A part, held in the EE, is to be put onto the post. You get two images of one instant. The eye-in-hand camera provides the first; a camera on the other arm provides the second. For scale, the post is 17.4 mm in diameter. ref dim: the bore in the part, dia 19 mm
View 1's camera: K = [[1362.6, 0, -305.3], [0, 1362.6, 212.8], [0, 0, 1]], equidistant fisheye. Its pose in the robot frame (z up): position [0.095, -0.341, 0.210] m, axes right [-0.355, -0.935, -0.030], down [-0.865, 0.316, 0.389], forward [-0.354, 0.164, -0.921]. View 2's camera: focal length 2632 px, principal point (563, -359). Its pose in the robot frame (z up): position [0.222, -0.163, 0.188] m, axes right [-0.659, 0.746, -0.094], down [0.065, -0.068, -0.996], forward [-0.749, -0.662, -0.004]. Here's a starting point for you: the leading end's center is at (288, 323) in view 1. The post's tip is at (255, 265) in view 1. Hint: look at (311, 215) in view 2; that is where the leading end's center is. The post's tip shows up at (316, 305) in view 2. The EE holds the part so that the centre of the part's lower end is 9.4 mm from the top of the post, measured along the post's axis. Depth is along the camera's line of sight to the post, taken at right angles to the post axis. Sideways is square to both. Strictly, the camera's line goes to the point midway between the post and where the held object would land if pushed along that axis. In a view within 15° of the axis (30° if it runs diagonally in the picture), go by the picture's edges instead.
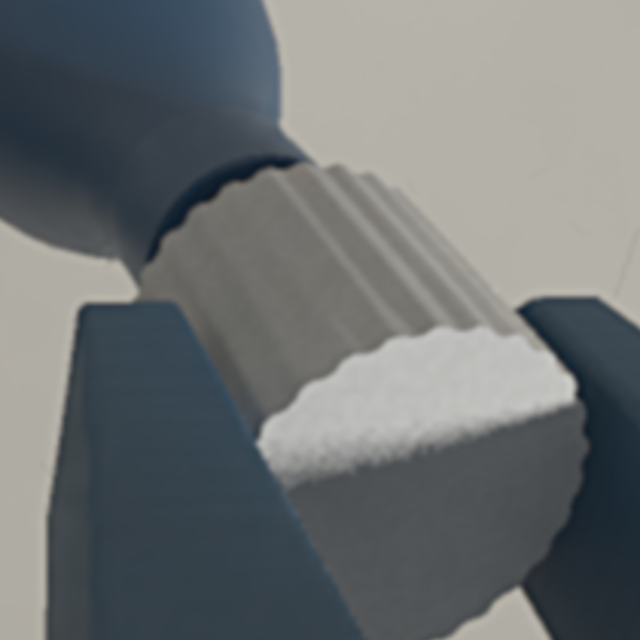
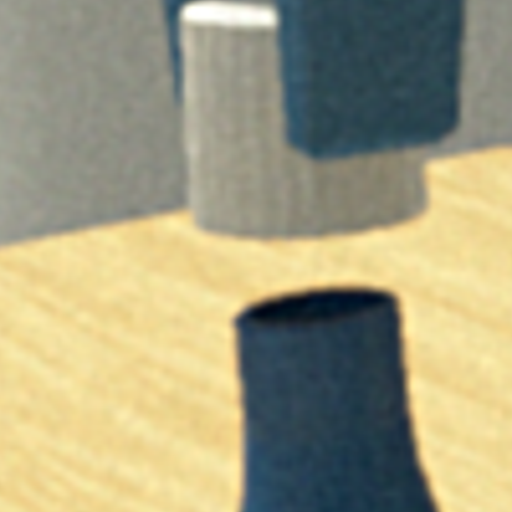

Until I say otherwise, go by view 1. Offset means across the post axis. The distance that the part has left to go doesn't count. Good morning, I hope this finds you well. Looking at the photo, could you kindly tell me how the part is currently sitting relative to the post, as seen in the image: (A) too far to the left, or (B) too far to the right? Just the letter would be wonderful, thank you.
A
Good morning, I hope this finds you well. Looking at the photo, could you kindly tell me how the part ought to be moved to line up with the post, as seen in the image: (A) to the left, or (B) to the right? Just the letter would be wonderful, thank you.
B
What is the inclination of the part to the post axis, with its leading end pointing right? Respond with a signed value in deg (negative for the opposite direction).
2
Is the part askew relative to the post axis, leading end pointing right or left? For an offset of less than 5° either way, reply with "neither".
neither
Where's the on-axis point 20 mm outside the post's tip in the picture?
(358, 401)
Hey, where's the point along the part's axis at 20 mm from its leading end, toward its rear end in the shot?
(397, 498)
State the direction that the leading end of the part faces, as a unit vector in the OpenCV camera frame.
[0.04, -0.43, 0.90]
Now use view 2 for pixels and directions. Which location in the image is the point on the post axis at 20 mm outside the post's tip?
(297, 110)
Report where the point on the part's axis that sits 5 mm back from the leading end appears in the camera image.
(308, 165)
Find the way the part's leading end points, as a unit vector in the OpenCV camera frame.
[0.05, 1.00, 0.00]
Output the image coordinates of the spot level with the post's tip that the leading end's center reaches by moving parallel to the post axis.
(320, 307)
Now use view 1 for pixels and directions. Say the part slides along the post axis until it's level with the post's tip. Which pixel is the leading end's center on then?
(245, 265)
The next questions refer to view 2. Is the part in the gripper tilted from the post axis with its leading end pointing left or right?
Left
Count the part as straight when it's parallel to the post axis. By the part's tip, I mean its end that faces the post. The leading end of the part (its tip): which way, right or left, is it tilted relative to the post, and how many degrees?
Left, 3°
